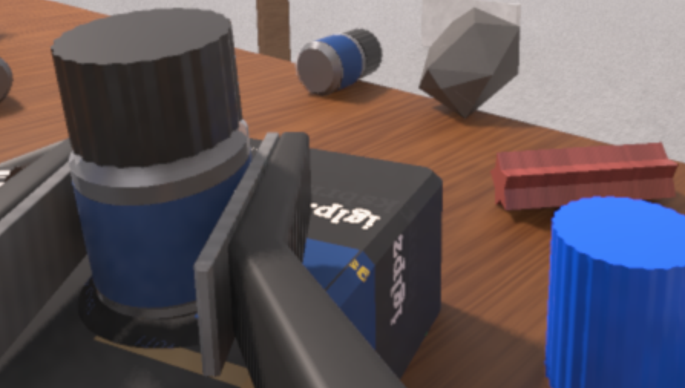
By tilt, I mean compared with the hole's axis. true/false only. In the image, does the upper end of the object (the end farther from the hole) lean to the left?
true
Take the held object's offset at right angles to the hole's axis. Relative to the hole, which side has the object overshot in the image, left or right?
Left
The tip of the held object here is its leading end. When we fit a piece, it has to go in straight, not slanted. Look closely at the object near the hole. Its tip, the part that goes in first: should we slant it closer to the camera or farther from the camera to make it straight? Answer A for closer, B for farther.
A
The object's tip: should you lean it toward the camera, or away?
toward
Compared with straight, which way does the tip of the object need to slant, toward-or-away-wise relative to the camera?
Toward the camera
